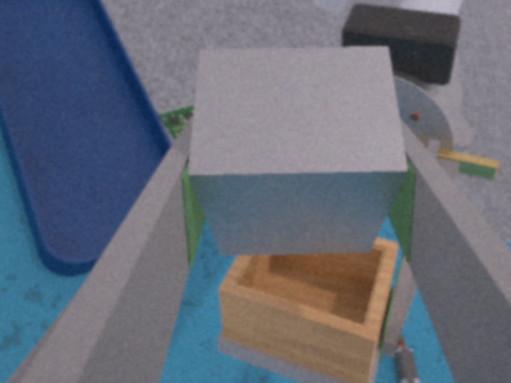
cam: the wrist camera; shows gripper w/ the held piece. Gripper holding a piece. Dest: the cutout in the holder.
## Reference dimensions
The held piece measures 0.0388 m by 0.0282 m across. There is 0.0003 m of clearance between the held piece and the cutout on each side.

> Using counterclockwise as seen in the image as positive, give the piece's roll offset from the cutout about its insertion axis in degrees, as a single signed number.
21.6

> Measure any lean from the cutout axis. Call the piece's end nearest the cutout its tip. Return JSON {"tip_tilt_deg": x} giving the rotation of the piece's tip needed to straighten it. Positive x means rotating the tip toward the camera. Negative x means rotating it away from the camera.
{"tip_tilt_deg": 24.7}

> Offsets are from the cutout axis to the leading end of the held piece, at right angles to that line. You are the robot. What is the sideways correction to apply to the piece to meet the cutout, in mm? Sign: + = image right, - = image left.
+6.3 mm

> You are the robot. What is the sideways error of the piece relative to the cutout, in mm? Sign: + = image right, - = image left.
-6.3 mm

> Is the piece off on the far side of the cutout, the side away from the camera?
No
